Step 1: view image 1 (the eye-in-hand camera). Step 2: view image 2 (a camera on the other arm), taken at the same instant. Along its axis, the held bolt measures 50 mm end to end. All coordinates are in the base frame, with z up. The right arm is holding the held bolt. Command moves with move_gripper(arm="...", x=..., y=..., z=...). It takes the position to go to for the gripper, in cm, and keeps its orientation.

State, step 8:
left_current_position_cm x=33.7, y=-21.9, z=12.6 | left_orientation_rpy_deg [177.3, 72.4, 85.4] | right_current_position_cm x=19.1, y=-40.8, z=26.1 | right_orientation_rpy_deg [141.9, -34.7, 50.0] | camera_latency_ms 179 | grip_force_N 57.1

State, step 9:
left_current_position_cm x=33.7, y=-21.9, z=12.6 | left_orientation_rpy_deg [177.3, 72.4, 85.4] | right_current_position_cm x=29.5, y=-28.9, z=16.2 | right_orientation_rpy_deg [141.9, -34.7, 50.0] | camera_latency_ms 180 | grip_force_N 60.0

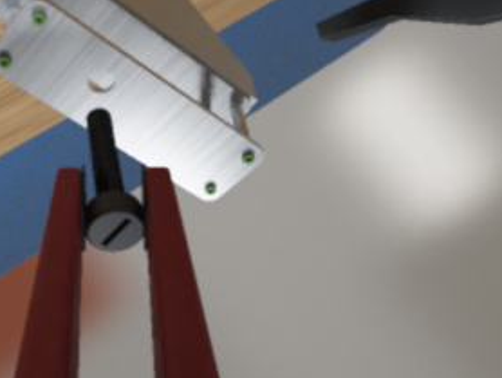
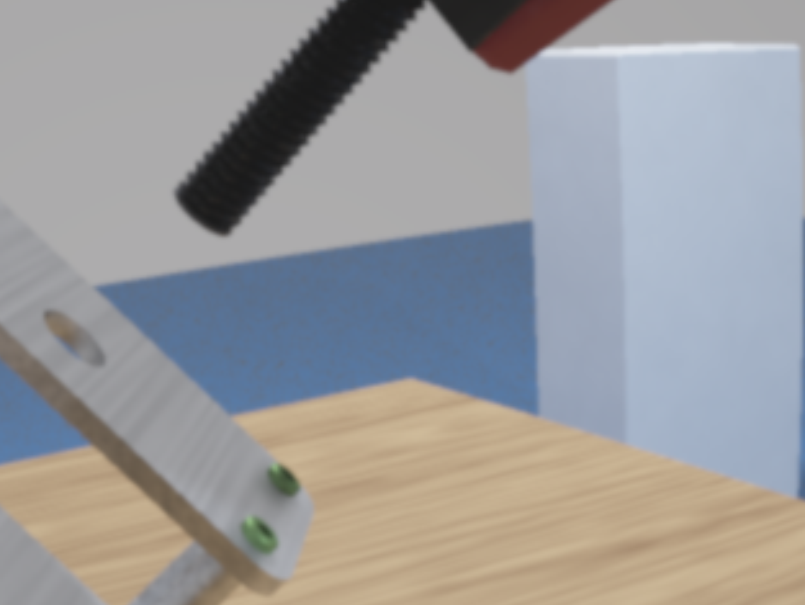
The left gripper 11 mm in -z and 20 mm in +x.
move_gripper(arm="left", x=35.7, y=-21.9, z=11.5)
